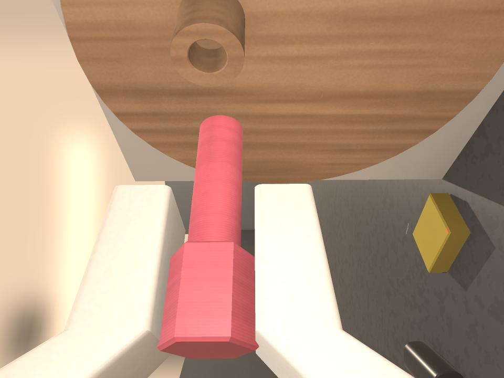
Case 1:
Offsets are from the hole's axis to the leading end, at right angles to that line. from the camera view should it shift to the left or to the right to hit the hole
to the left
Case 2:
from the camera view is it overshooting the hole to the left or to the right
to the right
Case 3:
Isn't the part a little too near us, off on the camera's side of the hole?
Yes
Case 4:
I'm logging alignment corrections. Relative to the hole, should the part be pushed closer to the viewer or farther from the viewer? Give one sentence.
It should be pushed farther from the viewer.
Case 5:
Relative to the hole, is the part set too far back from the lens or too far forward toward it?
Too far forward toward the lens, 2.3 mm.
